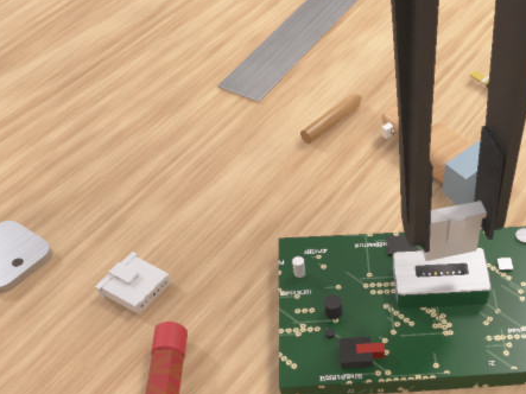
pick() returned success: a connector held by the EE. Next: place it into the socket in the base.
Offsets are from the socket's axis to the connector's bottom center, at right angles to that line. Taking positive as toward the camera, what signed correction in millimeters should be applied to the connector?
-1.7 mm
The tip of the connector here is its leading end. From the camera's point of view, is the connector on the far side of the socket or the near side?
The near side
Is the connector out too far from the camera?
No
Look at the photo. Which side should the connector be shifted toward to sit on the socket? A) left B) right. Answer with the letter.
A
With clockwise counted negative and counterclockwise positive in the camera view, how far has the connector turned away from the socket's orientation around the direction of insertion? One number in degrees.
+11°
